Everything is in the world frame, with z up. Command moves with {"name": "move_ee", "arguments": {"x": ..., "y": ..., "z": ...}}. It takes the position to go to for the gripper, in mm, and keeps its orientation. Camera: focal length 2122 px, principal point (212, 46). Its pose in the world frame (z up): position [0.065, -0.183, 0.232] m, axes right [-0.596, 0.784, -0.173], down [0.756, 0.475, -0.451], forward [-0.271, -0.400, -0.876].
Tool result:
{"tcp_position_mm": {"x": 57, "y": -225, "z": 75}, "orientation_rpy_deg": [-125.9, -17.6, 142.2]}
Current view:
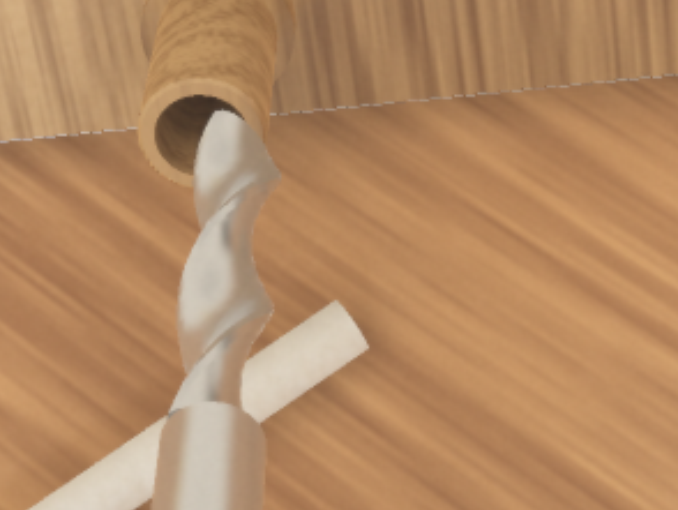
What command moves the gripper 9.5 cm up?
{"name": "move_ee", "arguments": {"x": 57, "y": -225, "z": 170}}

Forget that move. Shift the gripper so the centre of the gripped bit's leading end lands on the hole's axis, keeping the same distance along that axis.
{"name": "move_ee", "arguments": {"x": 61, "y": -228, "z": 73}}
